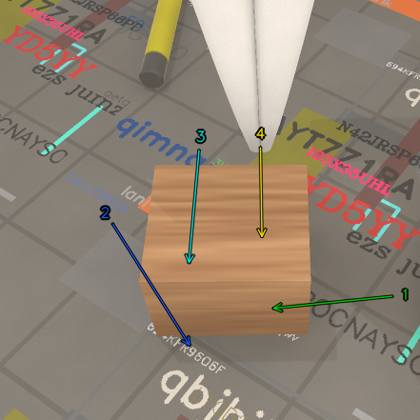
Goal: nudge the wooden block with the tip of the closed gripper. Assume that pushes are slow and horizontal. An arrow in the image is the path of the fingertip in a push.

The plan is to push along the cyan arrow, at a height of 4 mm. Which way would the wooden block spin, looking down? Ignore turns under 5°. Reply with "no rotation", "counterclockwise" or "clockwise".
counterclockwise
